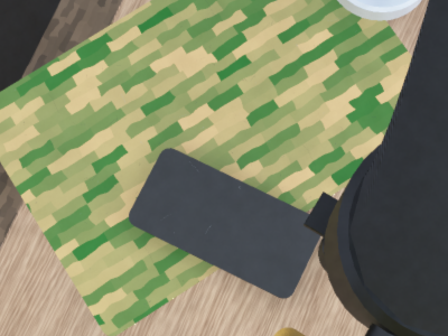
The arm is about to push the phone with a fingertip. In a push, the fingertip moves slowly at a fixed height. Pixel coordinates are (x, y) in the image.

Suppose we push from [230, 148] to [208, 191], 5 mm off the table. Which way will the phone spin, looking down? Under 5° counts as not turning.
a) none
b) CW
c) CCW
c
